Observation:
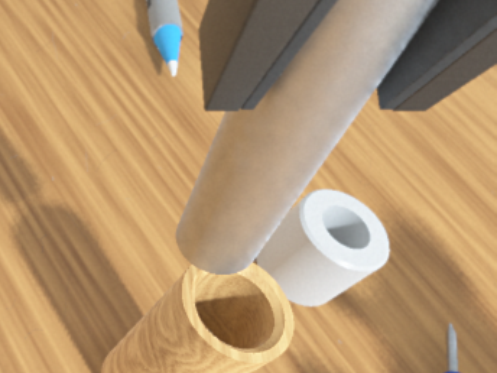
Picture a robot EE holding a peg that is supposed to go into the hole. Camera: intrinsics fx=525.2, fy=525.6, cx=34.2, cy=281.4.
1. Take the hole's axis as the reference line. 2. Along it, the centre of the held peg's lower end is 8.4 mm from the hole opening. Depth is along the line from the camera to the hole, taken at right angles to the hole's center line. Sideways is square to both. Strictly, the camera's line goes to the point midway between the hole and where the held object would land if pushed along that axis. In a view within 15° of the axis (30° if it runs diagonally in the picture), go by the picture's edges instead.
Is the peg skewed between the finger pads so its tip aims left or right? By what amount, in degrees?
0°

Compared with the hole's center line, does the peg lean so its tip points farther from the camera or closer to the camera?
Farther

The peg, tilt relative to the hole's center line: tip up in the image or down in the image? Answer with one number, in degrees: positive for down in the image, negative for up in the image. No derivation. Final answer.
8
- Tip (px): (216, 239)
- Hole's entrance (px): (238, 305)
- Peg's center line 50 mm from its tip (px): (313, 64)
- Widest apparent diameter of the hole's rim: 92 px
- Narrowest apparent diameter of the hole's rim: 66 px
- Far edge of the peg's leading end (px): (240, 217)
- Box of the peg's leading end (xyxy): [175, 207, 257, 274]
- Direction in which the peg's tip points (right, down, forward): [0.00, 0.48, 0.88]
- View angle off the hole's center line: 43°
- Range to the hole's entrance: 13.8 cm
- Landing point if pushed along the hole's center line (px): (199, 257)
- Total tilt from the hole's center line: 13°
